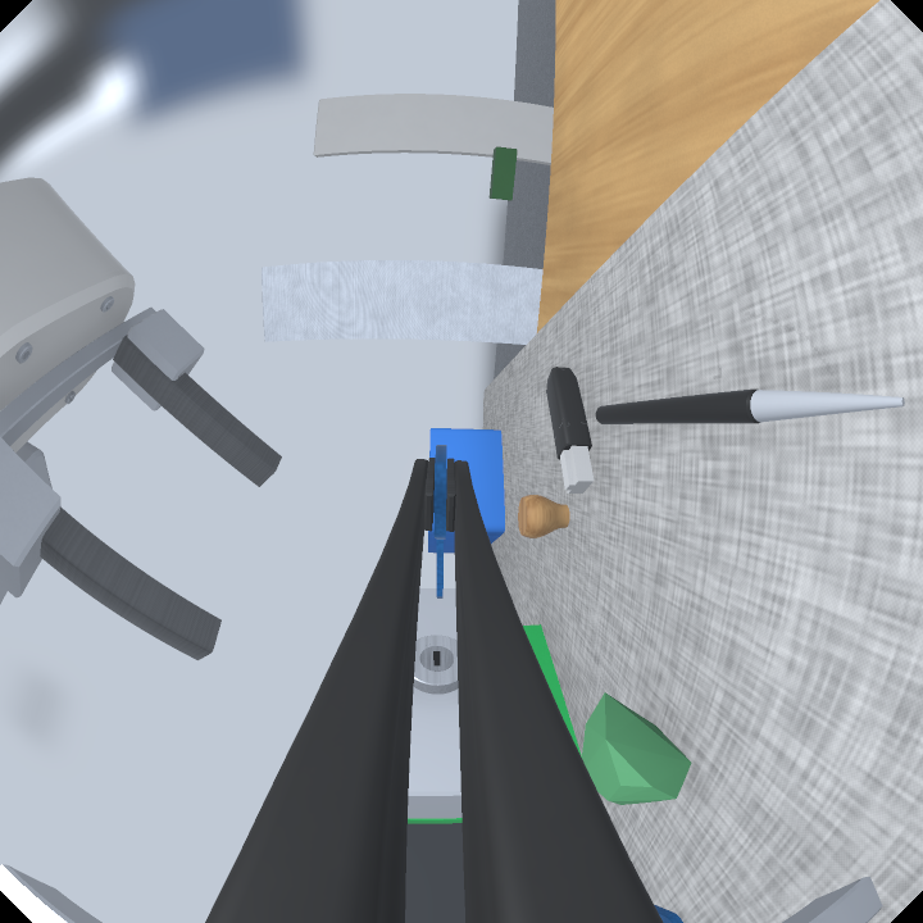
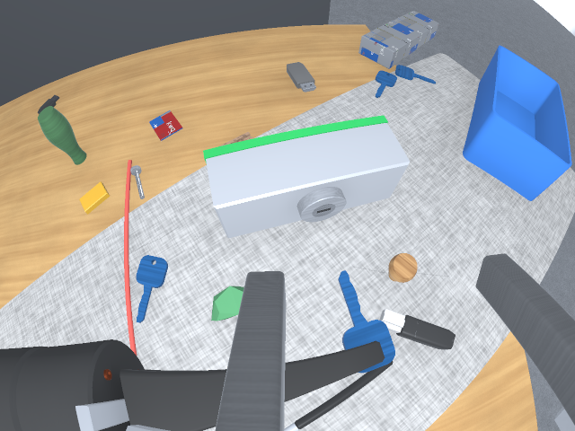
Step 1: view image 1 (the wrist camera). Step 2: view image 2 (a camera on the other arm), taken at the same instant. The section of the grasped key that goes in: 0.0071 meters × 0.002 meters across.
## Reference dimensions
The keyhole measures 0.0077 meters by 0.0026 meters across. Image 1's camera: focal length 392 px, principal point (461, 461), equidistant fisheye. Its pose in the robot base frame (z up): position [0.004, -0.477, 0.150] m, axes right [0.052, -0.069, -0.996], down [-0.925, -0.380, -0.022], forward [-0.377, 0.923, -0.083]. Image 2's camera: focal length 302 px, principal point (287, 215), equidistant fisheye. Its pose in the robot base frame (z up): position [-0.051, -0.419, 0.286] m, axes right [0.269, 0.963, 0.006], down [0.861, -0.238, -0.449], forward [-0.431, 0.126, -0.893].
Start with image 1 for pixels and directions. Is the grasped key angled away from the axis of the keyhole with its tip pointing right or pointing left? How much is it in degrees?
1 degree right
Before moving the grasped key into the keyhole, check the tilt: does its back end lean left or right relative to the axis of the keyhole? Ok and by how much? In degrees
1 degree left
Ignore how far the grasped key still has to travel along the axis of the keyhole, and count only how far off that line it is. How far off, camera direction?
1.3 mm too close to the camera.
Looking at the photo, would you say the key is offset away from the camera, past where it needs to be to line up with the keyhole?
No
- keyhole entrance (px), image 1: (436, 658)
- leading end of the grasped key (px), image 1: (440, 596)
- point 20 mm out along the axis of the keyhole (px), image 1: (437, 623)
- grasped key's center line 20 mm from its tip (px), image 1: (440, 546)
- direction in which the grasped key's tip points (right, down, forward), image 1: [-0.03, 0.93, 0.38]
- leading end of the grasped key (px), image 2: (343, 271)
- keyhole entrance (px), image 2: (323, 210)
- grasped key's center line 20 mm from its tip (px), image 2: (356, 309)
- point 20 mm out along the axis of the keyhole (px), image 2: (336, 244)
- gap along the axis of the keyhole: 34.1 mm
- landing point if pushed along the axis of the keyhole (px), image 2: (321, 211)
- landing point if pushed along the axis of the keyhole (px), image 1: (438, 660)
